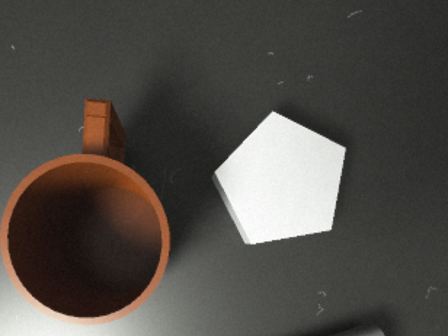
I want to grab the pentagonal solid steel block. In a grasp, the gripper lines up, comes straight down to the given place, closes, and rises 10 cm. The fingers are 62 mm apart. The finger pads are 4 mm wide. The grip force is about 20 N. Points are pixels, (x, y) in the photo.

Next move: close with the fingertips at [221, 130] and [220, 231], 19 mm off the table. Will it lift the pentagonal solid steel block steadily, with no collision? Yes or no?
No
